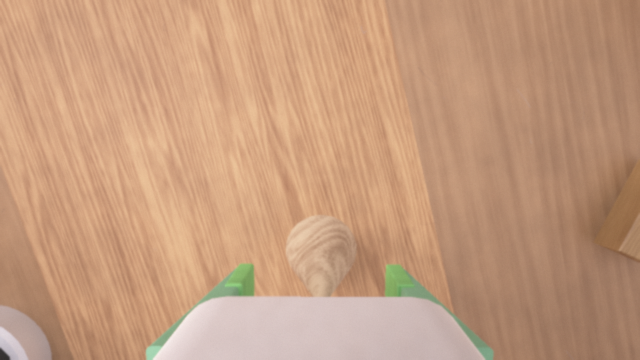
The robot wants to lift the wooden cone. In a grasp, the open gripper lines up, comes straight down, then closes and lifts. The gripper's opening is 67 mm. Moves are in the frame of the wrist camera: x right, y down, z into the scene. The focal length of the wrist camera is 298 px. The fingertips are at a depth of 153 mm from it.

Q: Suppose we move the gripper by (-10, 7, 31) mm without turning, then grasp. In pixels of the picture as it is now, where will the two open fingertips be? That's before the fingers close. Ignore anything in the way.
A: (249, 274) and (357, 275)

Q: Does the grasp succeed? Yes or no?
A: Yes

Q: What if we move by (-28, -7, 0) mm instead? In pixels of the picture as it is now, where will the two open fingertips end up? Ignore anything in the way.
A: (199, 265) and (330, 265)

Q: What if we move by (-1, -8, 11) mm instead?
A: (256, 257) and (378, 258)
